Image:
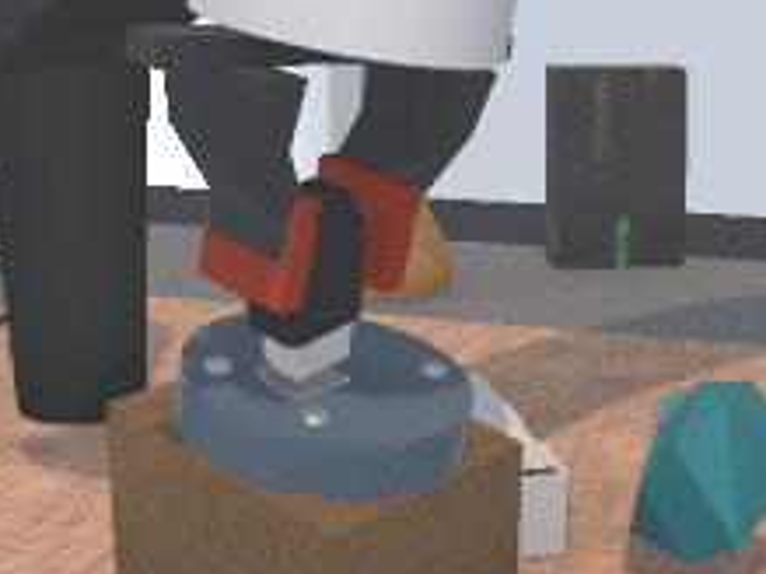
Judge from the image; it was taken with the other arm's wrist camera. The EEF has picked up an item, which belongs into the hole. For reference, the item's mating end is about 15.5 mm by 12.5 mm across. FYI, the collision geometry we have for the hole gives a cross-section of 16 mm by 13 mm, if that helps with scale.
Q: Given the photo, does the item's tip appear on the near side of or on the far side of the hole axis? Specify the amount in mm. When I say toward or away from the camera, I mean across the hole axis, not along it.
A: far side, 3.3 mm
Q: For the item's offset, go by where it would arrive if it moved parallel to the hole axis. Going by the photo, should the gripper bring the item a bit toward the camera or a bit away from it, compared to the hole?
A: A bit toward the camera, 3.3 mm.
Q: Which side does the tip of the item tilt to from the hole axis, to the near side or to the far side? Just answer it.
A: far side
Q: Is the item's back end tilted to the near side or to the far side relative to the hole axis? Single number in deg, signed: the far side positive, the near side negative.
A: -7
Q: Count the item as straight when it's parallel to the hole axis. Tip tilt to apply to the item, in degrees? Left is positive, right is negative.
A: +6°
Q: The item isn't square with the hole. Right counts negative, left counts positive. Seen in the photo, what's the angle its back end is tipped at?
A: 6°
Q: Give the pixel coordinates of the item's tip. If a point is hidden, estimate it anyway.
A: (303, 357)
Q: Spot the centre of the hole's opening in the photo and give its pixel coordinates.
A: (300, 376)
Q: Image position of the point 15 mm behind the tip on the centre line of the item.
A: (305, 295)
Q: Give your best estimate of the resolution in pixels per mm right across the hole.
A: 4.7
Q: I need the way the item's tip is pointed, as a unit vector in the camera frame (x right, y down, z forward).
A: [0.02, 0.87, 0.49]
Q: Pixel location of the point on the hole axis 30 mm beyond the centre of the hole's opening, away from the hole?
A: (320, 243)
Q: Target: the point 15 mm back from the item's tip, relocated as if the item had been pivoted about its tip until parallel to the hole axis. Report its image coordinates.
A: (313, 292)
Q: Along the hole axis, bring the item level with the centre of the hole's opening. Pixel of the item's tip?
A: (301, 369)
